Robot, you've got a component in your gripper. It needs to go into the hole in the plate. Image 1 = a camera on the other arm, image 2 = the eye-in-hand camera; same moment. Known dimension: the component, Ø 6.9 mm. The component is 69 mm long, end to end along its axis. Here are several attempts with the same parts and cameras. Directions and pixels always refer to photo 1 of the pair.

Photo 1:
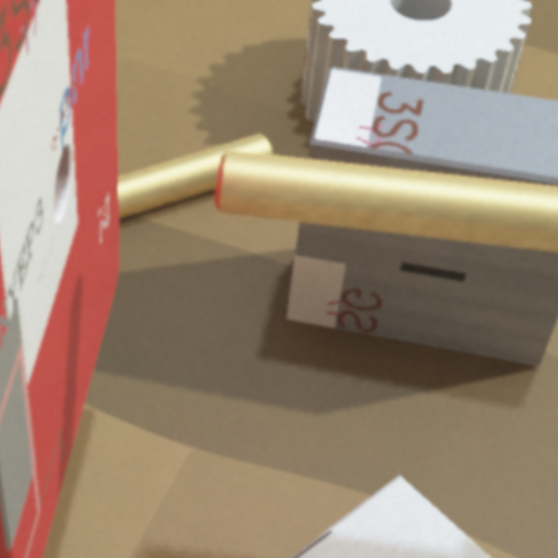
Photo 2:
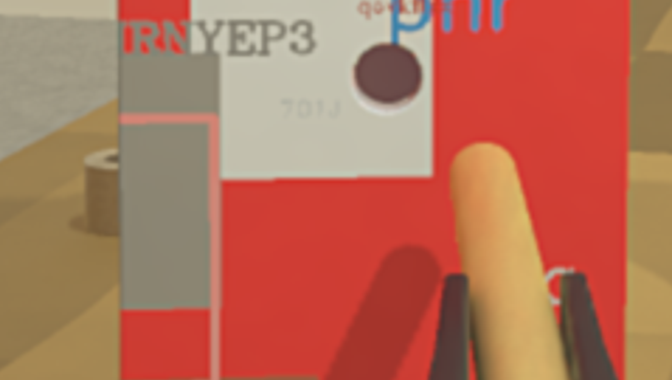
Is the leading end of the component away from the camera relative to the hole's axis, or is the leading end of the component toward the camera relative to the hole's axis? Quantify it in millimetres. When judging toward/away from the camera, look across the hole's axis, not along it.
away, 12 mm
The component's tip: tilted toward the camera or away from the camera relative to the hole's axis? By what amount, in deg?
toward, 1°
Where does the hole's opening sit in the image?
(63, 183)

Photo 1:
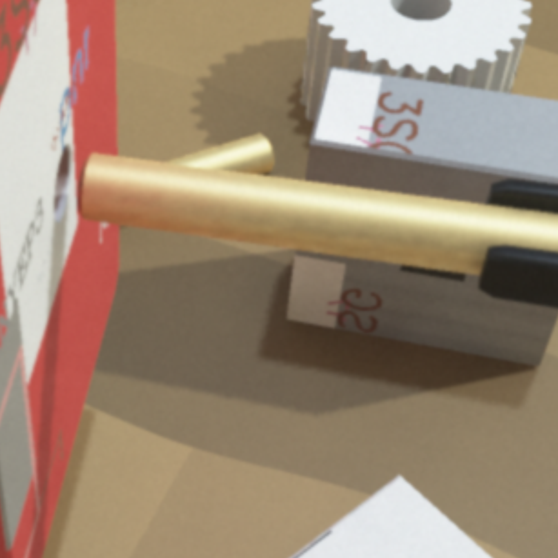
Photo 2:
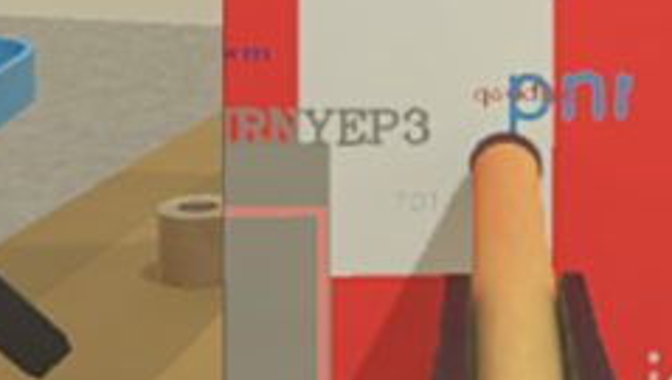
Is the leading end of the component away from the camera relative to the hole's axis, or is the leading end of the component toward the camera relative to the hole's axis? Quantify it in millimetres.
0 mm
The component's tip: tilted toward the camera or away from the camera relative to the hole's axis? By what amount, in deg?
0°
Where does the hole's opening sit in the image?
(63, 183)

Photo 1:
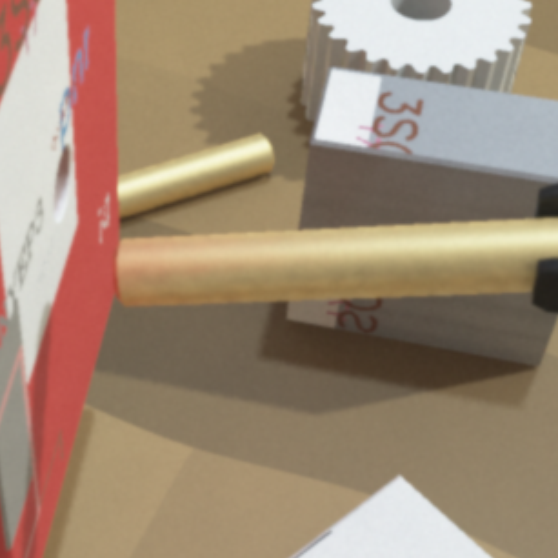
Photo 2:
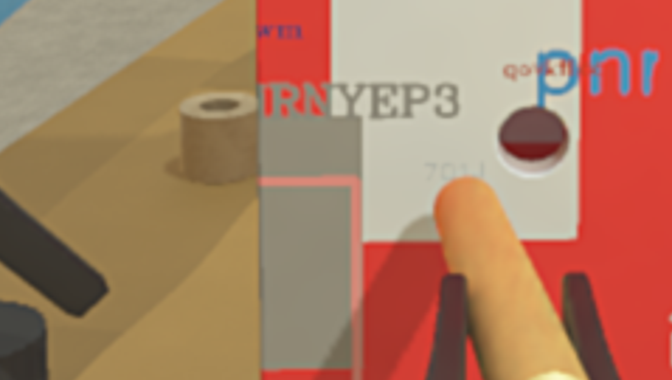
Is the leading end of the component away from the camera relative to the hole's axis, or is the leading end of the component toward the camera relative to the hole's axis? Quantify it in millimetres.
toward, 1 mm
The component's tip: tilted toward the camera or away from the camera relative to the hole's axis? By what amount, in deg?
away, 4°
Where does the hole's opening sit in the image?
(63, 183)

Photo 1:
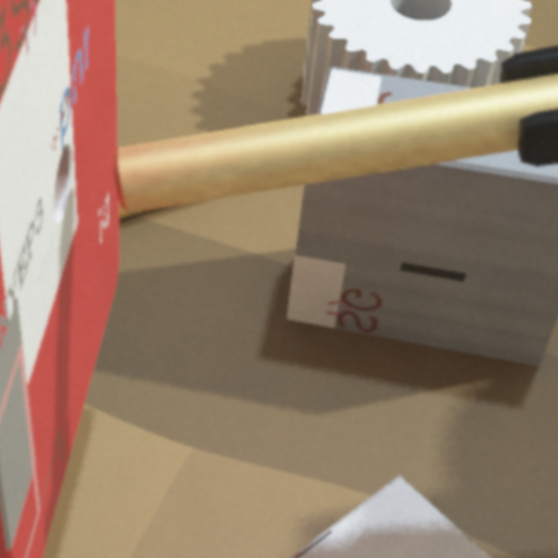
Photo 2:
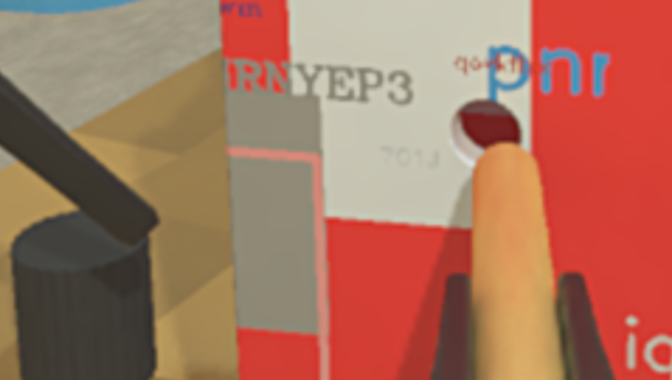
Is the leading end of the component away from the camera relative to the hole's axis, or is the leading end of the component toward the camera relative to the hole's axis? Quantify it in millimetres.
away, 4 mm
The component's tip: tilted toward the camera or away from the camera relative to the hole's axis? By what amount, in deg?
toward, 3°
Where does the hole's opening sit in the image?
(63, 183)

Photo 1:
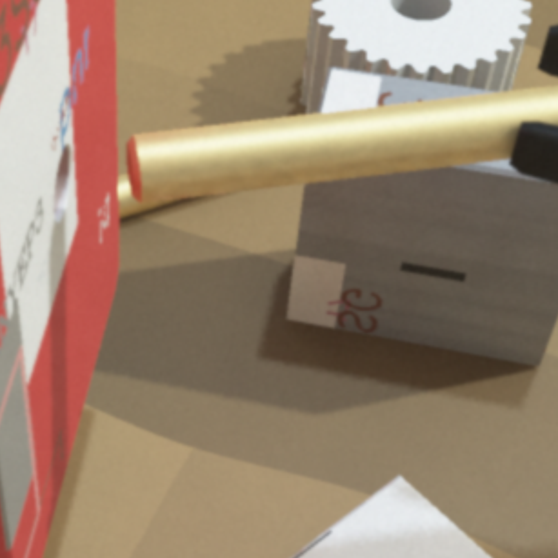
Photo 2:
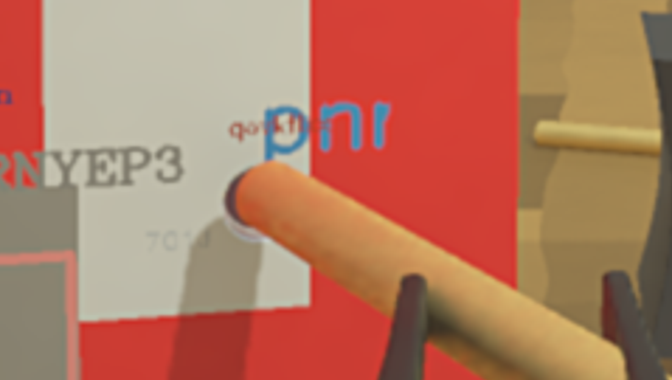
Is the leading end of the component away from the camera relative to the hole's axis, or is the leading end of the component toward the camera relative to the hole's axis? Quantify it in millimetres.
toward, 2 mm
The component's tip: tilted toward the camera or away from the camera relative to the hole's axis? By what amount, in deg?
toward, 14°
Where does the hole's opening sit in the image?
(63, 183)

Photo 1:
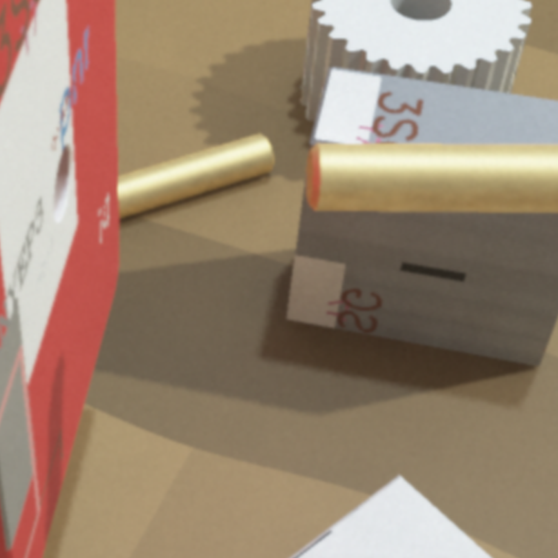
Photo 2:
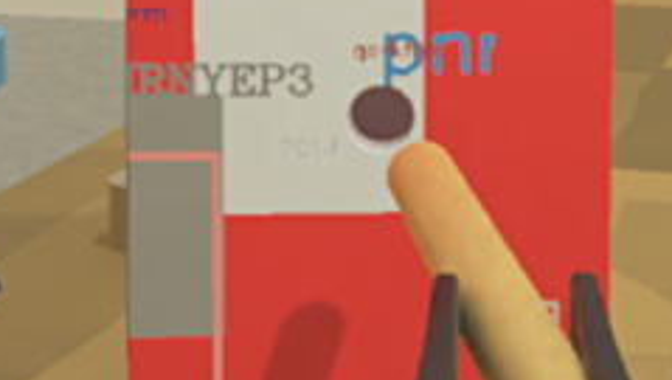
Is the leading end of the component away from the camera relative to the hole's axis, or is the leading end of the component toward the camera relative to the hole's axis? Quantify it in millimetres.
away, 3 mm
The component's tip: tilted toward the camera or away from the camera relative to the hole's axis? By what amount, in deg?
toward, 8°
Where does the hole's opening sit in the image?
(63, 183)
